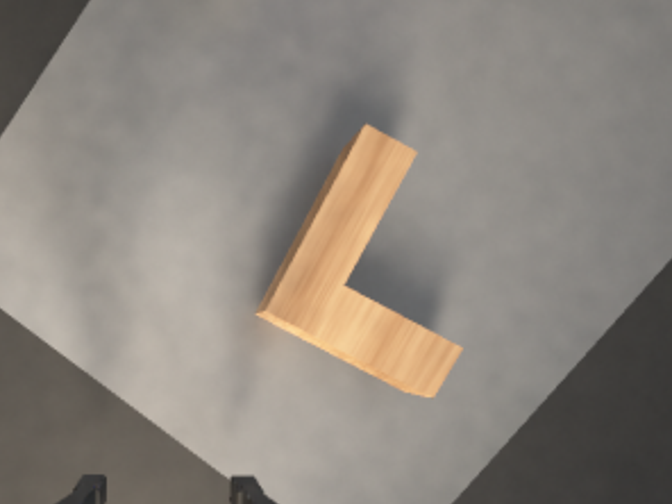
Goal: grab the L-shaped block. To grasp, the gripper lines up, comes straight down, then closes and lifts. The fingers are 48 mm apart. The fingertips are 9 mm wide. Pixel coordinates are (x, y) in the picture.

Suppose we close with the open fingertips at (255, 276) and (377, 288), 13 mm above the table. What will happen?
It's held firmly, and lifts cleanly.
